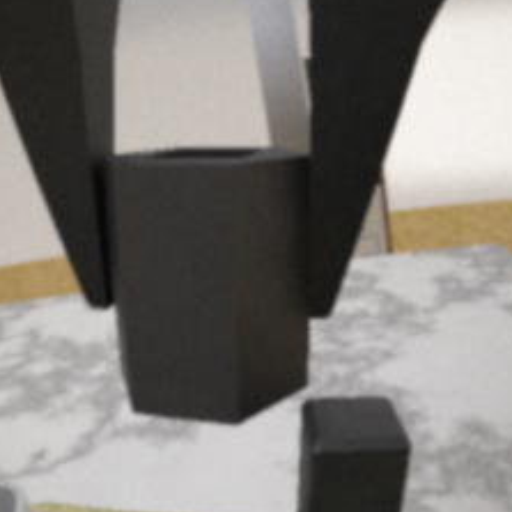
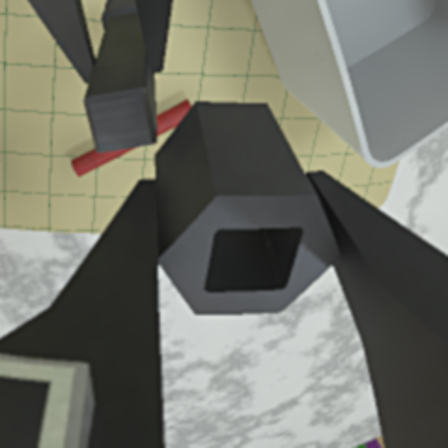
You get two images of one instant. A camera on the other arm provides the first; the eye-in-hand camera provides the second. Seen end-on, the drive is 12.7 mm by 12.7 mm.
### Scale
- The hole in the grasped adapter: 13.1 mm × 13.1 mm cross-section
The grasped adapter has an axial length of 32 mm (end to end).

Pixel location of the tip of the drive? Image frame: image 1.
(354, 415)
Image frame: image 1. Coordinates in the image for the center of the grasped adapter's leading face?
(210, 379)
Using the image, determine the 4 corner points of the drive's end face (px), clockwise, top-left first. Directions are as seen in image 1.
(308, 397), (385, 394), (404, 434), (319, 438)
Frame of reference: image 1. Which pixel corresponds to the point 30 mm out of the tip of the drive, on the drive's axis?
(367, 177)
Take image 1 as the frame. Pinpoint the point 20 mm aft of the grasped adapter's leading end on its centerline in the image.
(205, 242)
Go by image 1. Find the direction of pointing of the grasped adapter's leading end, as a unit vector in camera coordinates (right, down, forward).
[0.02, 0.94, 0.35]
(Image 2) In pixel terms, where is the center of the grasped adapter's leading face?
(224, 156)
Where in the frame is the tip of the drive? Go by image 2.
(120, 124)
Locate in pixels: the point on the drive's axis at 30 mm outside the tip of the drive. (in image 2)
(110, 219)
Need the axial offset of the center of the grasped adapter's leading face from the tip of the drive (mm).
0.1
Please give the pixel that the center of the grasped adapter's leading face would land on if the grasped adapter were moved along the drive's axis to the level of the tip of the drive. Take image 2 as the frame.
(224, 155)
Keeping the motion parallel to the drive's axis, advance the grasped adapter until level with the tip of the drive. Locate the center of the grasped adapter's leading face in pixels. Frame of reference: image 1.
(210, 380)
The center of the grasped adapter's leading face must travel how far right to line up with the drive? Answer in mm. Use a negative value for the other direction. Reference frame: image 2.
-19.5
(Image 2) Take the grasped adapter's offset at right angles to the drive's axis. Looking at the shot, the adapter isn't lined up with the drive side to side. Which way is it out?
Right
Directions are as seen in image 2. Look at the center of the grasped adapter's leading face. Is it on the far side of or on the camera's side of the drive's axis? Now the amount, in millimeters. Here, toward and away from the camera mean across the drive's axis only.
9.6 mm to the far side
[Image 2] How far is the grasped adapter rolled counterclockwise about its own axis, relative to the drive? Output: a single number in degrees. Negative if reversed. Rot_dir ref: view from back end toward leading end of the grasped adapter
-14.4
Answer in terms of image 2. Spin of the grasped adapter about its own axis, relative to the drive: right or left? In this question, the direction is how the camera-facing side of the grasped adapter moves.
Right
